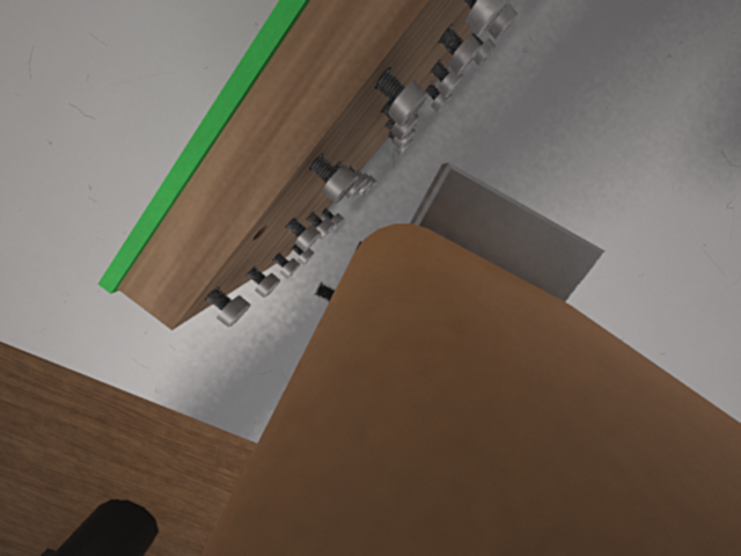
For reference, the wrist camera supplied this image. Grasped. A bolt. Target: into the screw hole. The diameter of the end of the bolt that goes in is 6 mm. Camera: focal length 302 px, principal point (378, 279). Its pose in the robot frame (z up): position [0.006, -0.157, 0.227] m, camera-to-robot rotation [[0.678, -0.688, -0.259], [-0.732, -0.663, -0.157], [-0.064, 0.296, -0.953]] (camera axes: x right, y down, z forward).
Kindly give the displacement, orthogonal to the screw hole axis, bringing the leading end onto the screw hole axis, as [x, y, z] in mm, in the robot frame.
[-0.1, 0.0, -4.1]
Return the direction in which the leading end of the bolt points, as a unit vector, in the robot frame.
[-0.27, 0.96, 0.03]
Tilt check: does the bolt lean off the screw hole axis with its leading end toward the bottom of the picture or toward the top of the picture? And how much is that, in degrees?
15° down
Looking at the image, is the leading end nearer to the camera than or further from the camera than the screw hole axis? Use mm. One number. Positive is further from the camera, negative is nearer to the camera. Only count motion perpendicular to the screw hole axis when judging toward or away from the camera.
-3.8
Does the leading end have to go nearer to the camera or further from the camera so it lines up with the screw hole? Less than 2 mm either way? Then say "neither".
further
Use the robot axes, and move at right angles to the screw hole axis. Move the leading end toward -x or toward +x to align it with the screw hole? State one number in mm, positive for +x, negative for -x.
-0.1
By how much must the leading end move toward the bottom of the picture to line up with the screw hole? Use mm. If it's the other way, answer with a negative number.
-1.6
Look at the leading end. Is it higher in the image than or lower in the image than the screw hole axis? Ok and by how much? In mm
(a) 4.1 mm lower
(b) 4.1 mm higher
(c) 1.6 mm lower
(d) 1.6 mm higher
c
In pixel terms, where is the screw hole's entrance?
(260, 232)
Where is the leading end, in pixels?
(317, 288)
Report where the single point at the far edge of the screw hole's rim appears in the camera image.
(261, 234)
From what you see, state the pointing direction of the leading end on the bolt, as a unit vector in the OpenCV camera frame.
[-0.89, -0.45, -0.11]
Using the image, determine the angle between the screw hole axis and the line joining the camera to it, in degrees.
78
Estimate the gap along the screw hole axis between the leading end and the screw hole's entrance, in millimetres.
27.2
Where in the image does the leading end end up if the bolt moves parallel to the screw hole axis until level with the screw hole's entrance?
(254, 234)
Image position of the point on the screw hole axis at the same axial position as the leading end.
(320, 285)
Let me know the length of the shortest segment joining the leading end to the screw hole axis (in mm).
4.1
